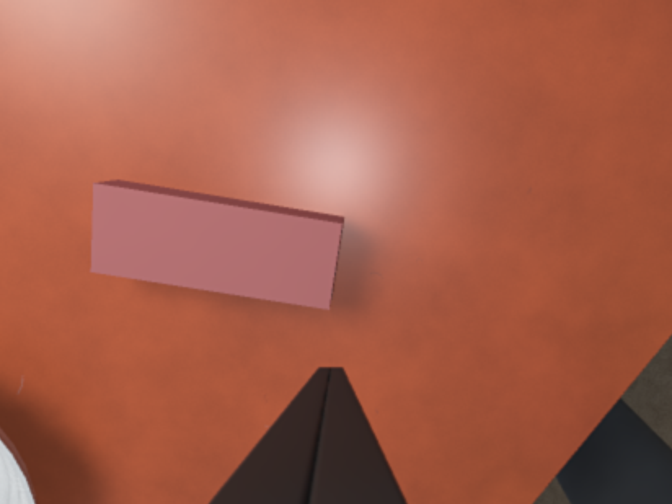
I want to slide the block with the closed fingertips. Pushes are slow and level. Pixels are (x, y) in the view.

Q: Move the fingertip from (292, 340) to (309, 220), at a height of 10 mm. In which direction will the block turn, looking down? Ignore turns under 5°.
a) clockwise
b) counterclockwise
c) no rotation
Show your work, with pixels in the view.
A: In the view, it goes mostly up.
The center of mass is at (221, 243).
The push's line passes right of the center of mass.
Pushing up, right of the center of mass, turns it counterclockwise.
Answer: b
